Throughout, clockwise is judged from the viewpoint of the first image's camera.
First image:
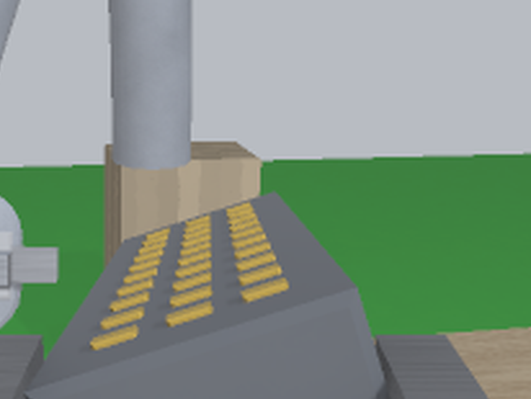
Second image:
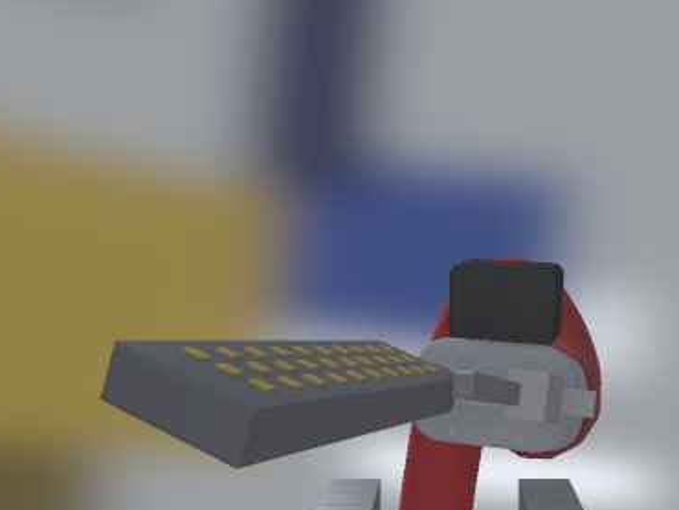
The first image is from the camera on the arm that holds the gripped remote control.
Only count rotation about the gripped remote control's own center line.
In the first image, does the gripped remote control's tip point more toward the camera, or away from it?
away
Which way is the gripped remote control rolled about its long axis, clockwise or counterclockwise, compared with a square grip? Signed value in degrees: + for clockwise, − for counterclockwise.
-17.8
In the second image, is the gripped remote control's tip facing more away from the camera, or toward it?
toward
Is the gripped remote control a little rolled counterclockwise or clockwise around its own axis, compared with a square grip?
counterclockwise
